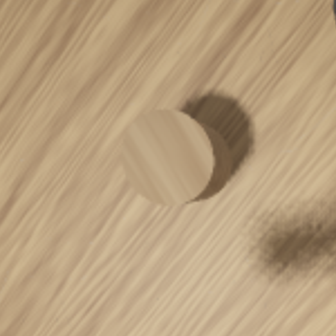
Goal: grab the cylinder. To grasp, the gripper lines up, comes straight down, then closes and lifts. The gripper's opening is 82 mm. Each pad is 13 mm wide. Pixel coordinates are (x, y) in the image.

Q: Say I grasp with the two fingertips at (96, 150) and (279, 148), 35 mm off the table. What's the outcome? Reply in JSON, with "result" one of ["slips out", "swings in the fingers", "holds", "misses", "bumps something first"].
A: {"result": "holds"}
